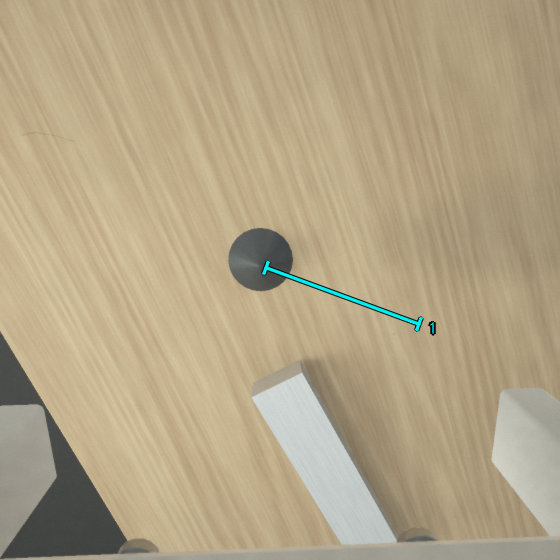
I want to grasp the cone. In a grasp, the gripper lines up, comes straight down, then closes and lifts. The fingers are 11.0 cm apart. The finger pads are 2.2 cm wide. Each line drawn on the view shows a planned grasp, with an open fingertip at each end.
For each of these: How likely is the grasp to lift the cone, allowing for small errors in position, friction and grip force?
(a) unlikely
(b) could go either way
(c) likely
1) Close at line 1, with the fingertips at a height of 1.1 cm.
a
